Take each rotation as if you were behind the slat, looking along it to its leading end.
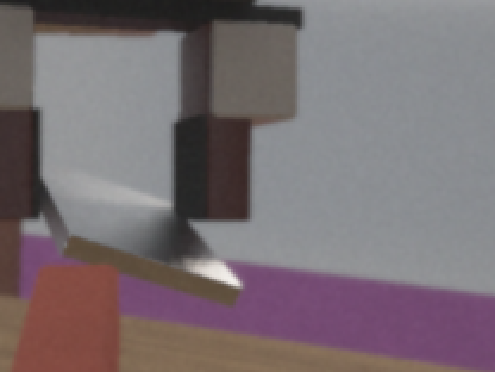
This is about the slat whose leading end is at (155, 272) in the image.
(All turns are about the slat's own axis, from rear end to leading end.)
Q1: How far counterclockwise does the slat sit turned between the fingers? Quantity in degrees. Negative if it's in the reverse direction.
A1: 18

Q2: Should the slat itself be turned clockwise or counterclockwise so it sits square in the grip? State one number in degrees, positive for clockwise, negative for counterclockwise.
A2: 18

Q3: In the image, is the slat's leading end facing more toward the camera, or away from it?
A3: toward
